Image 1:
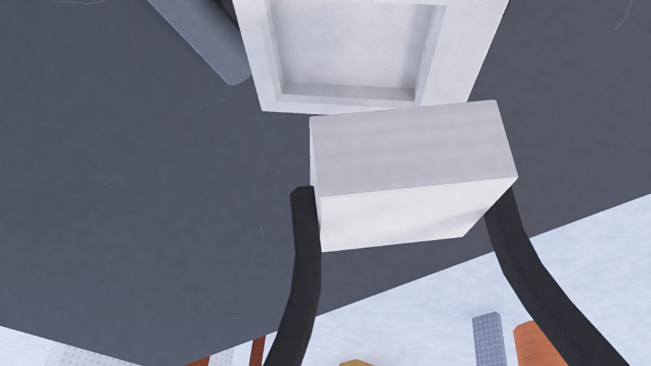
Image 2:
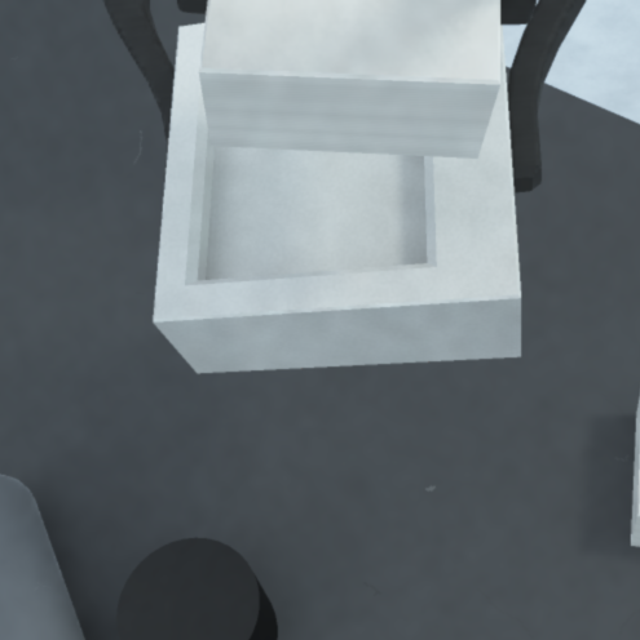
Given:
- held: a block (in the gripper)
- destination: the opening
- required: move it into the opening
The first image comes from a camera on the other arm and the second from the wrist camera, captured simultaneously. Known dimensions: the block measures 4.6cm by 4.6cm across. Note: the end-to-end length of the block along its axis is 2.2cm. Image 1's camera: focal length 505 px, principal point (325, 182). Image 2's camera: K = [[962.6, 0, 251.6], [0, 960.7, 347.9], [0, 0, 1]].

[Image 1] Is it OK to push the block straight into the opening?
No. Tilt the block's back end 11° left, pivoting on its leading end. Roll it 3° counterclockwise, as seen from its back end. Move the block 14.0 mm left and 3.4 mm to the far side. Then guide it straight in.
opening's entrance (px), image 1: (348, 61)
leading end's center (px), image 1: (390, 149)
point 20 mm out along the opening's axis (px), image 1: (344, 115)
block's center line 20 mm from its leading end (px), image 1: (402, 215)
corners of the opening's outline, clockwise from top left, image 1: (262, 2), (438, 10), (414, 106), (281, 98)
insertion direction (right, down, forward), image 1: [0.08, -0.91, 0.40]
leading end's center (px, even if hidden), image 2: (349, 45)
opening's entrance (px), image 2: (309, 166)
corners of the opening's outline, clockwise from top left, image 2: (207, 87), (420, 60), (426, 258), (194, 276)
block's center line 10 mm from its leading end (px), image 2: (352, 7)
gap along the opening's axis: 32.7 mm
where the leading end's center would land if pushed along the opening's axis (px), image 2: (374, 145)
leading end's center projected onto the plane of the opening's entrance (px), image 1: (393, 55)
